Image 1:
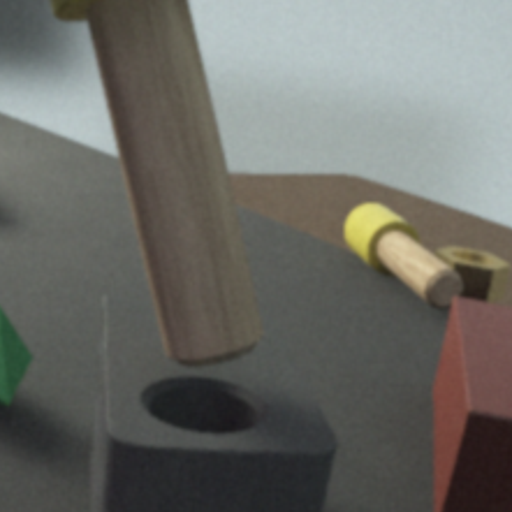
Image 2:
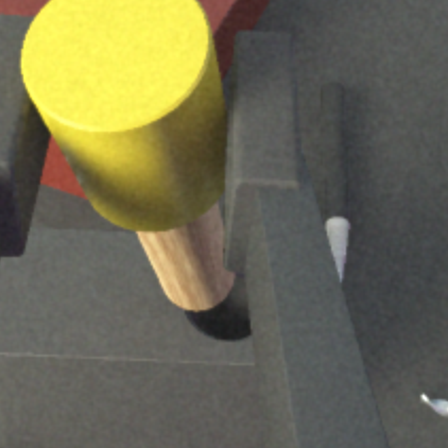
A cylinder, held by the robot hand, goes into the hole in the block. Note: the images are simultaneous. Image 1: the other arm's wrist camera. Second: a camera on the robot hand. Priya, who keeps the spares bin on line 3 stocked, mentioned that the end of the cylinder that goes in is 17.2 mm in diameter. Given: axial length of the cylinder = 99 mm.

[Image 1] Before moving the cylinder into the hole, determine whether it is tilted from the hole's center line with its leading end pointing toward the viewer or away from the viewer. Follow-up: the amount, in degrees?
7° toward
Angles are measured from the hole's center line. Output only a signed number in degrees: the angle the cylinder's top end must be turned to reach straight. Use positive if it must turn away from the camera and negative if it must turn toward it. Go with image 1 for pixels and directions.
-7
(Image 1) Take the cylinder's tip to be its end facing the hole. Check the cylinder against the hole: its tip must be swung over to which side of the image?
Left
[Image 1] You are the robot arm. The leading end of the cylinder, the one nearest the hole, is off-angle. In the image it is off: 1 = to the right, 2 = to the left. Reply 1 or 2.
1
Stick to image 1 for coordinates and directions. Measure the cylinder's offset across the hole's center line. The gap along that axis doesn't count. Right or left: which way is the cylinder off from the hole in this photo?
It's off to the right.
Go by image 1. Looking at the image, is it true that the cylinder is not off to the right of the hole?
No
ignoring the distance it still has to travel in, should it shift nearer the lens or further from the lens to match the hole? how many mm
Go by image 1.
nearer the lens, 7.7 mm
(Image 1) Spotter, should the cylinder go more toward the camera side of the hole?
Yes
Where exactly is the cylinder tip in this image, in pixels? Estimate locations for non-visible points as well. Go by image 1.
(217, 353)
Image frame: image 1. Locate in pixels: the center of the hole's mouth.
(204, 403)
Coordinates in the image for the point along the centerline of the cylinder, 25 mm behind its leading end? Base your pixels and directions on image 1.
(184, 212)
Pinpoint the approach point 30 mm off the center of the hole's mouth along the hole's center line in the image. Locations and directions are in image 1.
(226, 228)
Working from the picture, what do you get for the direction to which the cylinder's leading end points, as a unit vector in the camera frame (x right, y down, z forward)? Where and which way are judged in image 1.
[0.22, 0.96, 0.19]
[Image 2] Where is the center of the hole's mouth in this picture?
(228, 302)
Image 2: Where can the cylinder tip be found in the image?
(198, 277)
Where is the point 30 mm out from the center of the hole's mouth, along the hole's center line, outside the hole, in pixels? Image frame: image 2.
(238, 218)
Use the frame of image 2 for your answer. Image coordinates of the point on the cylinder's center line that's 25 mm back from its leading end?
(184, 237)
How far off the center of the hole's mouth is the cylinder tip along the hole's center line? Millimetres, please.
6.0 mm
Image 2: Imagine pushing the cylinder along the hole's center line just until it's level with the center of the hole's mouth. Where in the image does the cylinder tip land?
(197, 292)
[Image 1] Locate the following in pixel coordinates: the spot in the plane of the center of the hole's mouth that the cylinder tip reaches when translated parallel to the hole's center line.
(213, 385)
